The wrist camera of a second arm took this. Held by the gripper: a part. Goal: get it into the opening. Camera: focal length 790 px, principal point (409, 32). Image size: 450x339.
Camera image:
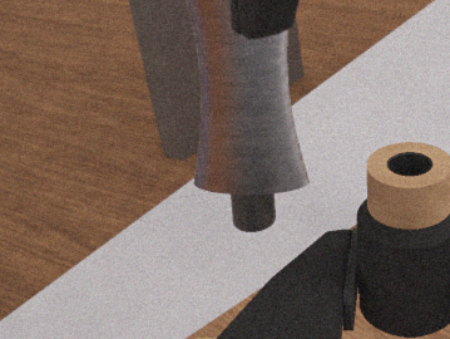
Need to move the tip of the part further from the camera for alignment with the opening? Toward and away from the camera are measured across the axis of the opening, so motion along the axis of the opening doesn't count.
yes
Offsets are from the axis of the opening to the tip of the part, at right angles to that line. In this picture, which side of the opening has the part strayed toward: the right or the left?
It has strayed toward the left.
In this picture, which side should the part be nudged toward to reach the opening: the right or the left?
It should be nudged toward the right.
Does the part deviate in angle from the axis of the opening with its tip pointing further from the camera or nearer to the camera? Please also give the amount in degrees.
nearer, 2 degrees
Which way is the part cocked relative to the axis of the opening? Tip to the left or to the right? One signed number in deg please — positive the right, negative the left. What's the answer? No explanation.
0
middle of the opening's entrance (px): (409, 163)
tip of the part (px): (254, 220)
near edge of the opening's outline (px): (412, 175)
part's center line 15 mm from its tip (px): (245, 102)
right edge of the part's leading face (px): (275, 219)
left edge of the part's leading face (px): (233, 221)
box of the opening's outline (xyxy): [388, 152, 431, 175]
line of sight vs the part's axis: 57 degrees
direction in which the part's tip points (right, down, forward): [0.00, 0.94, 0.34]
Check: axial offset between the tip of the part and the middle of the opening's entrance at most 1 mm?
yes
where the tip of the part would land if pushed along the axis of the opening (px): (254, 222)
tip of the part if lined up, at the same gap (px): (409, 162)
